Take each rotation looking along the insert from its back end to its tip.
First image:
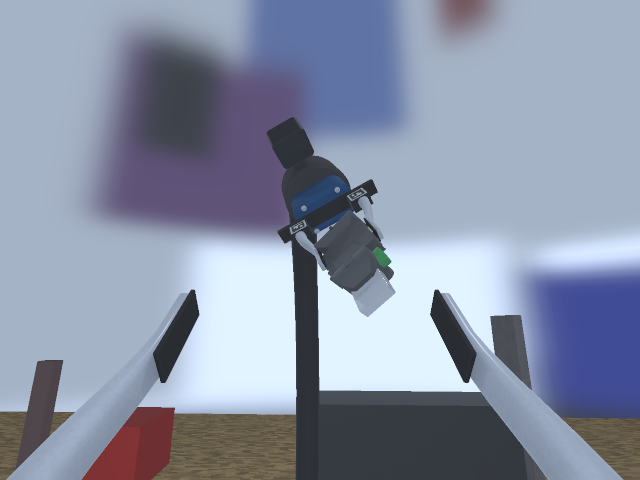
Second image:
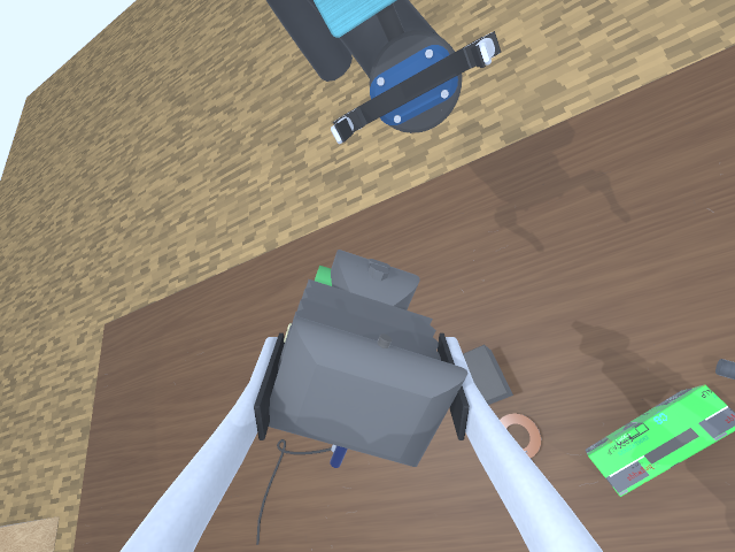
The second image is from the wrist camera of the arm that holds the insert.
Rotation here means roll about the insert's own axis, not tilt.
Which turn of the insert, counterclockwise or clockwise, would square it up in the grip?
Counterclockwise
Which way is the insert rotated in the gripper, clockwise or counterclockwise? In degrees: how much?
Clockwise, 19 deg
